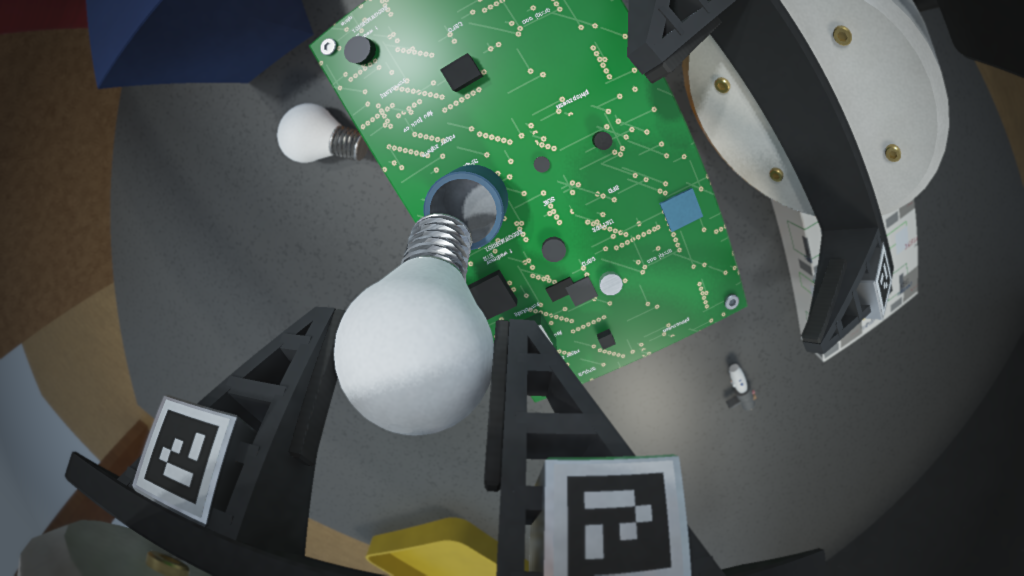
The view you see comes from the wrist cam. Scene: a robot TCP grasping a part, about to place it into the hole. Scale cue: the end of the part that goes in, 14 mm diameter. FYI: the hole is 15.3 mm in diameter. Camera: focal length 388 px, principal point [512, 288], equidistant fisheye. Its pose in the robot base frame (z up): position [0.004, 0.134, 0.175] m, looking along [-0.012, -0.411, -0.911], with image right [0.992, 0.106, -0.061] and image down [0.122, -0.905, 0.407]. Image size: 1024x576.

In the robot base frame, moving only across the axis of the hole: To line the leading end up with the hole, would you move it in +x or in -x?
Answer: +x

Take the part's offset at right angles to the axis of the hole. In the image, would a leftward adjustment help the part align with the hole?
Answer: No

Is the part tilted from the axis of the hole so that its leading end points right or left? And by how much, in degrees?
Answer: left, 1.0 degrees

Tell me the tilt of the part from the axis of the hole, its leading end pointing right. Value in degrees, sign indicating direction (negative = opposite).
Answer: -1.0

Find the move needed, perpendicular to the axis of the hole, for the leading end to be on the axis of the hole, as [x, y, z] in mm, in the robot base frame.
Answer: [3.8, 5.2, 0.0]

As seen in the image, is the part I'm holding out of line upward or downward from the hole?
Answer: downward

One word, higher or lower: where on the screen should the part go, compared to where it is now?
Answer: higher

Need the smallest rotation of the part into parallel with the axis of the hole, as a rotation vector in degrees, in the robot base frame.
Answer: [-24, -4, 0]

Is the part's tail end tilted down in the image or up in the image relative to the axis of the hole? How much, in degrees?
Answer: down, 24.5 degrees

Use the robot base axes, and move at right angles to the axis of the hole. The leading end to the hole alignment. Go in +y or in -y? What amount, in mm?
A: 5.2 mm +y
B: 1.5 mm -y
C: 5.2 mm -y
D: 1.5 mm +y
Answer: A

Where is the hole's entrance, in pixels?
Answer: [462, 212]

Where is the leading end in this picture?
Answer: [442, 236]

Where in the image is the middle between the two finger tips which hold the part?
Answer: [420, 323]

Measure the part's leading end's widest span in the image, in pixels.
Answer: 59 px

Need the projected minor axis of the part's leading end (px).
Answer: 44 px

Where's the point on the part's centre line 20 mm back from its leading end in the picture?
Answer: [425, 306]

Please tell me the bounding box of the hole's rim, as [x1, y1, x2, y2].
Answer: [429, 179, 496, 244]

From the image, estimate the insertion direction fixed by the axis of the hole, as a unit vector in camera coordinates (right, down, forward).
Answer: [0.06, -0.41, 0.91]

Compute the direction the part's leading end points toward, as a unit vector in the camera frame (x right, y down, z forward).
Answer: [0.04, -0.75, 0.66]

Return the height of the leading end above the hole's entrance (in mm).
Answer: 2.8 mm

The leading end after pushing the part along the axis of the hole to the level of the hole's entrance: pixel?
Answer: [444, 232]
